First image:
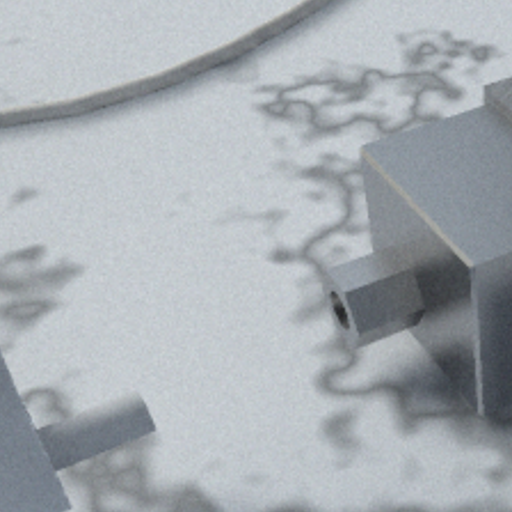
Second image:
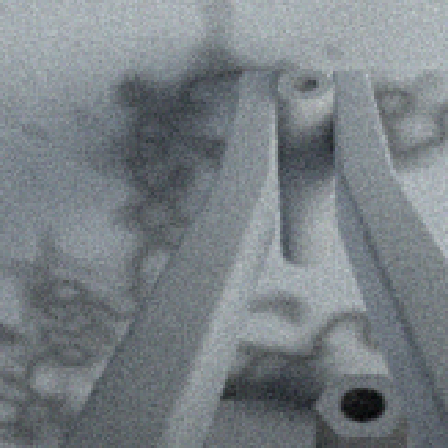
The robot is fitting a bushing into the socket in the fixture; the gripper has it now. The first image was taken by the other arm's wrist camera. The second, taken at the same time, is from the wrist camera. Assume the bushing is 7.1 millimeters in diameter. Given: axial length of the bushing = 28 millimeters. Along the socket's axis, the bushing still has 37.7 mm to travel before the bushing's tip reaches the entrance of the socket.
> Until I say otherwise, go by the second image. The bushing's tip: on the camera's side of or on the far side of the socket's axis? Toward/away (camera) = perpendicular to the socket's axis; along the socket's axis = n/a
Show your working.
The second image: tip at [307, 249], socket at [362, 404]
The first image: tip at [146, 410], socket at [339, 310]
Let g be the gap along the axis, d the offset away from the second image's camera, and s the offset to the right in the second image
s ≈ -8.1 mm
In the second image it looks 20.9 mm out along the axis: 0.61 g + 0.79 d + 0.03 s = 20.9
In the first image it looks 34.5 mm out along the axis: 0.97 g + 0.17 d + 0.19 s = 34.5
Solving: g = 37.5 mm, d = -2.2 mm
Final answer: camera's side
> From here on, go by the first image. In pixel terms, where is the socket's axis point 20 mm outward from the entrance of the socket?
[234, 351]
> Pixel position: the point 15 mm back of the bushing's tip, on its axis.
[53, 447]
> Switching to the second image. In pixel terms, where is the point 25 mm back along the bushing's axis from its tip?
[304, 101]
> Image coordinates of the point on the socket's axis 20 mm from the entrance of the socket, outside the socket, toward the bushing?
[365, 323]
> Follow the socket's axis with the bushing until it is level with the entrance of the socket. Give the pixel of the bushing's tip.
[310, 416]
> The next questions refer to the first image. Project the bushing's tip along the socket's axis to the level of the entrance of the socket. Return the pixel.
[358, 327]
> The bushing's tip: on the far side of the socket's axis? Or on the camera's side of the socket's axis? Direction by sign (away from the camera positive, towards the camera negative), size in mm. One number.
-7.6
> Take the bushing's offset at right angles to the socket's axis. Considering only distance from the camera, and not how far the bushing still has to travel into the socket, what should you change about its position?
Move it farther from the camera
